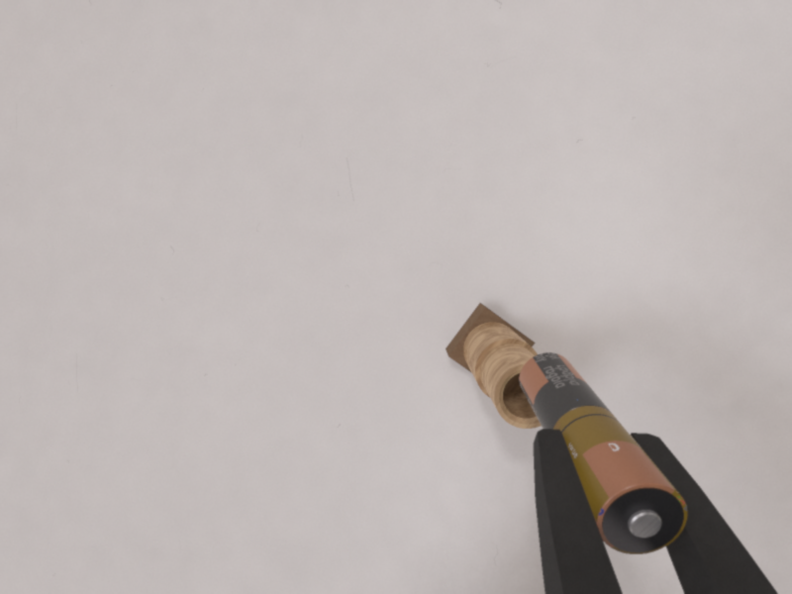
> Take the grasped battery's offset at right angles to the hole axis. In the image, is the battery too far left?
No
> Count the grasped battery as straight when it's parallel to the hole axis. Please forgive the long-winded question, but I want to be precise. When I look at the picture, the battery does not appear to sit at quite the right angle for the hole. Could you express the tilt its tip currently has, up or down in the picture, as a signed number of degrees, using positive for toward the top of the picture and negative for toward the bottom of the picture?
+8.7°
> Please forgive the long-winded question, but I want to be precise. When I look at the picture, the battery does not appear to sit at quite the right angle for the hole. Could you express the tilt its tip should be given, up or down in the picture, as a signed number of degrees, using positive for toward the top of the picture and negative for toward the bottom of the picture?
-8.7°
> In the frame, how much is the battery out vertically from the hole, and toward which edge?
13 mm, toward the top edge
